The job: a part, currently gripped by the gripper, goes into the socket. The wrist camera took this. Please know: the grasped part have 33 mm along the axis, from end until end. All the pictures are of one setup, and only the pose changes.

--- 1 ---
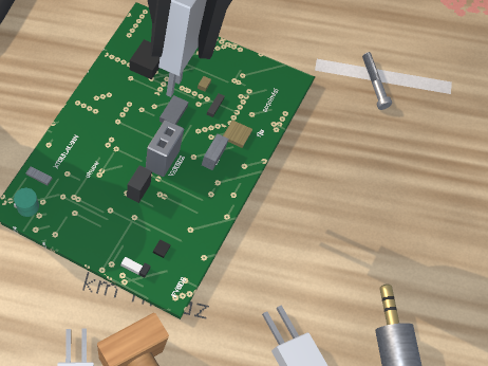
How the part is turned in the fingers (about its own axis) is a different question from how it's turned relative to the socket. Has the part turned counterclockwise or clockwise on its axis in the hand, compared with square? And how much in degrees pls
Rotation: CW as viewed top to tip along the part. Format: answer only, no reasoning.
clockwise, 26.8 deg
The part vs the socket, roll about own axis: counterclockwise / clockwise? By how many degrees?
0.0 deg
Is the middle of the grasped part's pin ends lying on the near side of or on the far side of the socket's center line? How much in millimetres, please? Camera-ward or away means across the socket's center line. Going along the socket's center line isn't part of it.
far side, 0.4 mm
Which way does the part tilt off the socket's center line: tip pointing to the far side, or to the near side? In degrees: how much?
0.0 deg
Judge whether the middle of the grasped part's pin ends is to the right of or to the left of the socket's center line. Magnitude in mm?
right, 0.1 mm
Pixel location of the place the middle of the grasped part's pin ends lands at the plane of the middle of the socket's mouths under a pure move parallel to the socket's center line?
[166, 136]

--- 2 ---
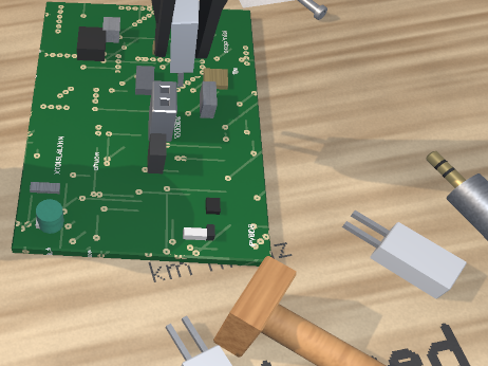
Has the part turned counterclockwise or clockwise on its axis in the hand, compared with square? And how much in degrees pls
counterclockwise, 1.2 deg
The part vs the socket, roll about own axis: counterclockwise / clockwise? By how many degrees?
0.0 deg
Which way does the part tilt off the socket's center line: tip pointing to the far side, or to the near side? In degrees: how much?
far side, 20.6 deg
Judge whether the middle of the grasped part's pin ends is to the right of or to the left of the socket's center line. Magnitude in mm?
right, 3.5 mm
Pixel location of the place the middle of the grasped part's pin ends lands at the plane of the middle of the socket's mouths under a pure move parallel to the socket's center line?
[176, 96]

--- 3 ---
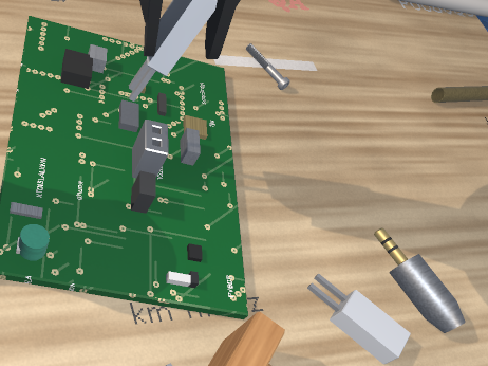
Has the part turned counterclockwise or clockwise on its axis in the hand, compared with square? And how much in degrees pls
counterclockwise, 3.9 deg
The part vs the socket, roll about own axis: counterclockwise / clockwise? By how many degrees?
0.0 deg
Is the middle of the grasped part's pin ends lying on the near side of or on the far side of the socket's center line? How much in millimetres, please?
far side, 0.8 mm
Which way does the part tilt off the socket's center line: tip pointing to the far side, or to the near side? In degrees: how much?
near side, 11.4 deg
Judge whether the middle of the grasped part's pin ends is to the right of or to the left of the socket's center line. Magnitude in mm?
left, 11.8 mm
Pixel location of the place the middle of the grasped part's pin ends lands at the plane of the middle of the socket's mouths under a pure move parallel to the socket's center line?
[121, 117]

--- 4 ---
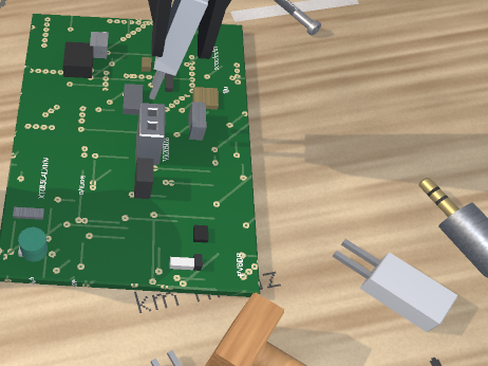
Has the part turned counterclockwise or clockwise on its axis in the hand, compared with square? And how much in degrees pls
clockwise, 6.6 deg
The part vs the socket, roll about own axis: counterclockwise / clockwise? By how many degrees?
clockwise, 6.6 deg
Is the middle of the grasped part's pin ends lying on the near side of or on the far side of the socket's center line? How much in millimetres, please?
far side, 5.3 mm
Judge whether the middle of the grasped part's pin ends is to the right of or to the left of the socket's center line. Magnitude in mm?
left, 1.1 mm
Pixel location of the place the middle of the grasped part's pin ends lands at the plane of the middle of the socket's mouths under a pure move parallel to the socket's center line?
[150, 104]

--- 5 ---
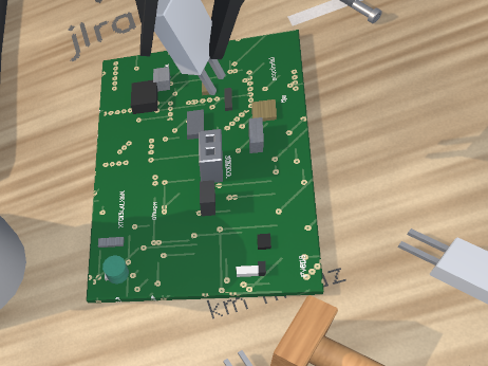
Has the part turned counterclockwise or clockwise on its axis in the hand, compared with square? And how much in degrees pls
clockwise, 30.8 deg
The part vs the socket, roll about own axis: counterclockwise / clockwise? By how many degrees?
clockwise, 31.2 deg
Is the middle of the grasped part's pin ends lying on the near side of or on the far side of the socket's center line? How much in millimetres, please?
near side, 0.3 mm
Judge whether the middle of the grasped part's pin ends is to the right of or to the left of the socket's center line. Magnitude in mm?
right, 3.1 mm
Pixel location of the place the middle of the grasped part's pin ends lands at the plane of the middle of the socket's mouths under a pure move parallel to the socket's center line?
[219, 144]

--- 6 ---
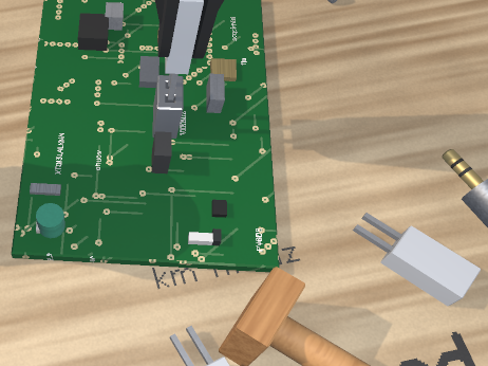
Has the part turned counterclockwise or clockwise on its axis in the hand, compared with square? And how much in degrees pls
0.0 deg
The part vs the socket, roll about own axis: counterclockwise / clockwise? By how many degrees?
0.0 deg
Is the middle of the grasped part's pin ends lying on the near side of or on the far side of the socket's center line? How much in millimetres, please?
0.0 mm
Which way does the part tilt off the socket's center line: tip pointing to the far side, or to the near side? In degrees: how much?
0.0 deg
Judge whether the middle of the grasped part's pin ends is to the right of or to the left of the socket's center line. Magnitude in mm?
0.0 mm
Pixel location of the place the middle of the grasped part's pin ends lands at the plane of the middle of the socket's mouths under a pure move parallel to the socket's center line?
[170, 91]

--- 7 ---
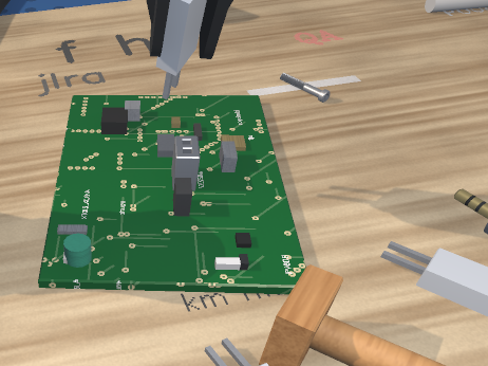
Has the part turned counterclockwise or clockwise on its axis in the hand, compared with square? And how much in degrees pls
clockwise, 28.9 deg
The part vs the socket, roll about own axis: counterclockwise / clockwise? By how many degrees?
clockwise, 28.9 deg
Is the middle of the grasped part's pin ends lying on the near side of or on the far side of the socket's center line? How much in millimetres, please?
near side, 1.9 mm
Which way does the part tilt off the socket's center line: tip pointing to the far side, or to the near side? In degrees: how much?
far side, 19.3 deg
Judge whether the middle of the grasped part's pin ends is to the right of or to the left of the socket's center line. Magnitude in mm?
left, 6.8 mm
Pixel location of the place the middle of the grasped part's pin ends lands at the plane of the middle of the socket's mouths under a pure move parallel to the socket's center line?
[165, 148]
